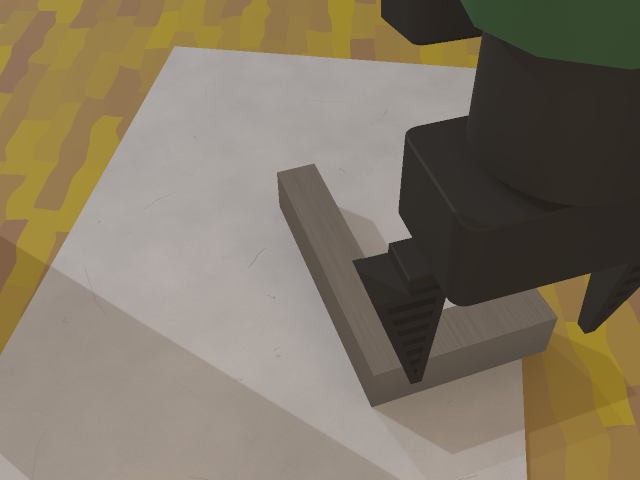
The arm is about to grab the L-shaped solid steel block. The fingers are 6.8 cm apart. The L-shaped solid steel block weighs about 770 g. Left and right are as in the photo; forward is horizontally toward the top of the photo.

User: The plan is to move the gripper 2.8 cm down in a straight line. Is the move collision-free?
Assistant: Yes
